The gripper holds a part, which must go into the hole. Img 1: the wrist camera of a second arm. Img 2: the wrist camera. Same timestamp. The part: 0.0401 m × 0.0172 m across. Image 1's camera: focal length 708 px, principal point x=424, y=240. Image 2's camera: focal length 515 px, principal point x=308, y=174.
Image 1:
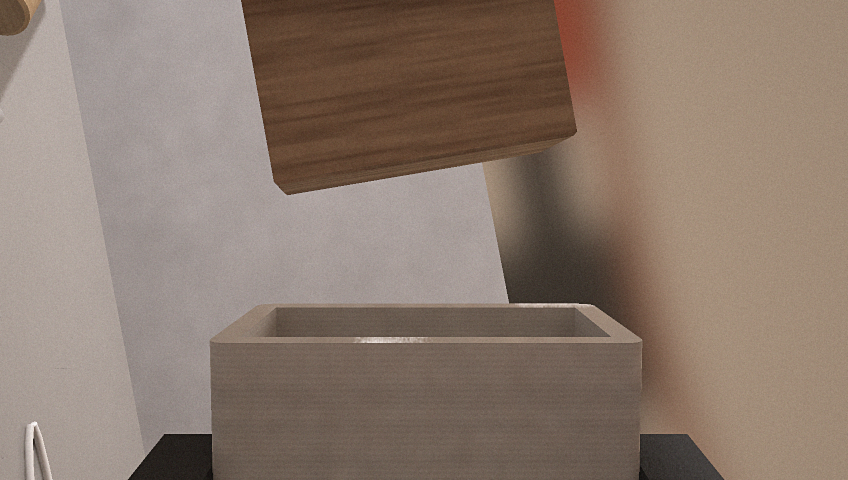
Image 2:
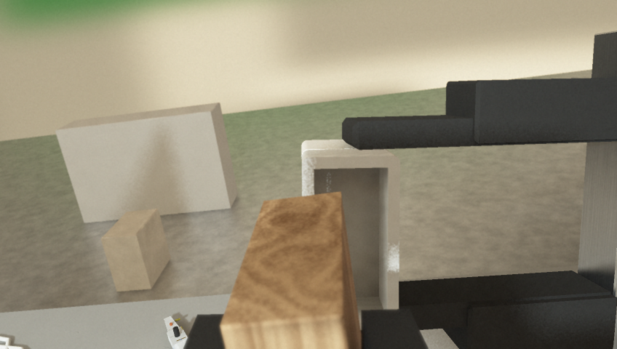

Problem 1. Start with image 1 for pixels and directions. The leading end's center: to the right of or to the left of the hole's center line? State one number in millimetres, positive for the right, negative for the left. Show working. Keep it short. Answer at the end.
Leading end at x=422, y=167, hole at x=425, y=320
Gap along the axis ≈ 19.9 mm
Pushed straight in, it lands at x=422, y=306
Its miss has a component of 3.4 px to the left
Scale that way ≈ 7.35 px/mm
Offset = 3.4 / 7.35 = 0.5 mm
So: -0.5

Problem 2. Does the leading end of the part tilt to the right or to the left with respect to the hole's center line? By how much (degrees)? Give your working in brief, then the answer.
Leading end at x=422, y=167
20 mm back along its center line: x=397, y=27
If it were straight, that would be at x=422, y=22
The difference has a component of 25.3 px to the left
At about 7.15 px/mm, that's 25.3 / 7.15 = 3.5 mm
Its rear end leans asin(3.5 / 20) = 10° that way, so its leading end points to the right
So: right, 10°

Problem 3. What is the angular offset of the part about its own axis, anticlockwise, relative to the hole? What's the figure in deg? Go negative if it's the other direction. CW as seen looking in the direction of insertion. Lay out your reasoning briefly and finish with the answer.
Across its leading end, its midline runs from x=283, y=190 to x=554, y=145
Matched to the hole, that would run from x=285, y=191 to x=559, y=142
So it's rolled about 7° anticlockwise
So: +7

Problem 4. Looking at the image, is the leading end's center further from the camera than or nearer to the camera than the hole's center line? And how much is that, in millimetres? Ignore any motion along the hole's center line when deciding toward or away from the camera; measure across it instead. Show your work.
Image 1: leading end at x=422, y=167, hole at x=425, y=320
Image 2: leading end at x=315, y=274, hole at x=351, y=245
Let g be the gap along the axis, d the offset away from image 1's camera, and s the offset to the right in image 1
s ≈ -0.5 mm
In image 1 it looks 21.5 mm out along the axis: 0.98 g + 0.19 d = 21.5
In image 2 it looks -10.0 mm across the axis (right is positive): -0.96 d + 0.29 s = -10.0
Solving: g = 19.9 mm, d = 10.3 mm
So: further, 10.3 mm

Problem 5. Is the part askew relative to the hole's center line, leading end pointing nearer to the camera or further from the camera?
nearer

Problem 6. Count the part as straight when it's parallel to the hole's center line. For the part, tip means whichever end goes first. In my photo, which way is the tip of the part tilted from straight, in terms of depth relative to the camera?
Toward the camera

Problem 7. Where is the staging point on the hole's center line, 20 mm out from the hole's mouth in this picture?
x=425, y=164

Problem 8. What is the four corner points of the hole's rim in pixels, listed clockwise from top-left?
x=240, y=336, x=276, y=307, x=574, y=307, x=611, y=336

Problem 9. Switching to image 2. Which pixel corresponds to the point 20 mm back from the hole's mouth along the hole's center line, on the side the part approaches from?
x=359, y=271

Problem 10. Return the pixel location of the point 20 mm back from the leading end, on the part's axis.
x=311, y=327

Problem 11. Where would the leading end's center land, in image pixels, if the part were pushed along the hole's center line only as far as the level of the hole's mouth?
x=313, y=248

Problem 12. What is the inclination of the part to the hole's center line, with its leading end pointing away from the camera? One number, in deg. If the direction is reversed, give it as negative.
-9

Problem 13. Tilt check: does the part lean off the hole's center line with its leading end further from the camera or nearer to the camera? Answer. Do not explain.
nearer
